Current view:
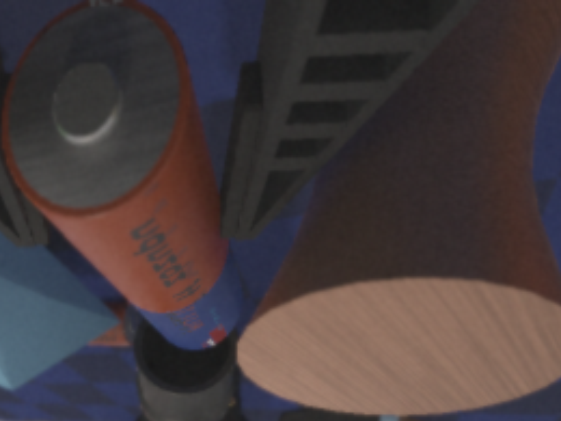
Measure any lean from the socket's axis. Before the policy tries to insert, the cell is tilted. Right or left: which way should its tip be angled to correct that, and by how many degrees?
Left, 10.3 degrees
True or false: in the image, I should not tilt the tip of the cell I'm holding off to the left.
False
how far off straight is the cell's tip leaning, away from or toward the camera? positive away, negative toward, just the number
+13.4°
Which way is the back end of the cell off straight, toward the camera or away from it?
Toward the camera, by 13.4°.
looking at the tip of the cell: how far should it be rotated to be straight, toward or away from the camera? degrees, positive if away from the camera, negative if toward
-13.4°
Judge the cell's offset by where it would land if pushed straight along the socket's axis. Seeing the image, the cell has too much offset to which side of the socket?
The right
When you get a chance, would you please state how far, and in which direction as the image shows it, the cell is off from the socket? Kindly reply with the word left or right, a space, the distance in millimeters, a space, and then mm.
right 2.5 mm
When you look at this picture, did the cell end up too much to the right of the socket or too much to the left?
right
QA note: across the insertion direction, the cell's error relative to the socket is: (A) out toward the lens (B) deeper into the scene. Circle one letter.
B
